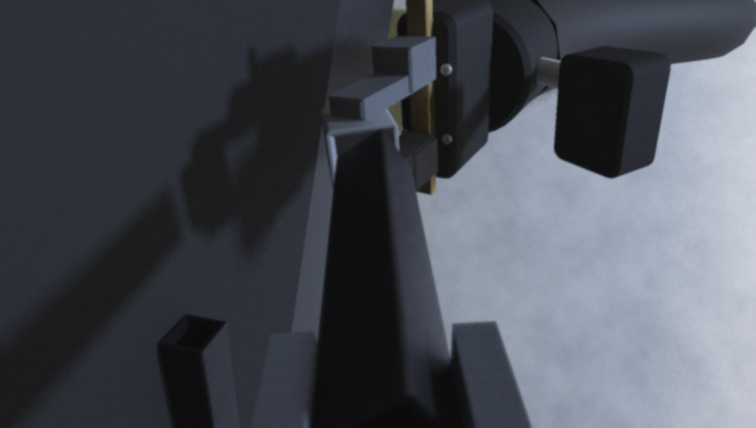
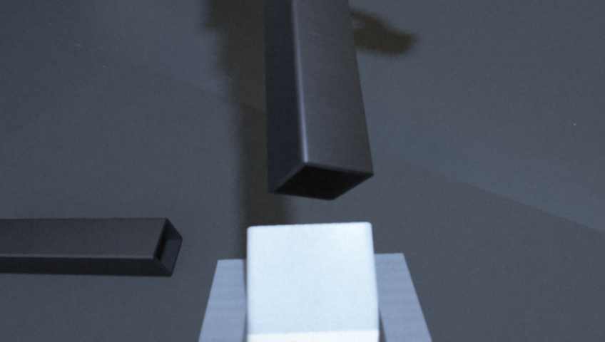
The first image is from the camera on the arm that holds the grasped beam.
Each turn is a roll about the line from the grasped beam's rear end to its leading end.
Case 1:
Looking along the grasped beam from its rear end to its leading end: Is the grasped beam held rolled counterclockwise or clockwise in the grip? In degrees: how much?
31° counterclockwise
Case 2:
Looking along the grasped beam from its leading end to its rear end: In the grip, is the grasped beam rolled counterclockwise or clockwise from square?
Clockwise
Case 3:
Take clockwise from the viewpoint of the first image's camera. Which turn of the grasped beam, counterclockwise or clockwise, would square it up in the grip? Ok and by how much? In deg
31° clockwise
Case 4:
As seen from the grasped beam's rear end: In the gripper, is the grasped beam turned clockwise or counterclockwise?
Counterclockwise
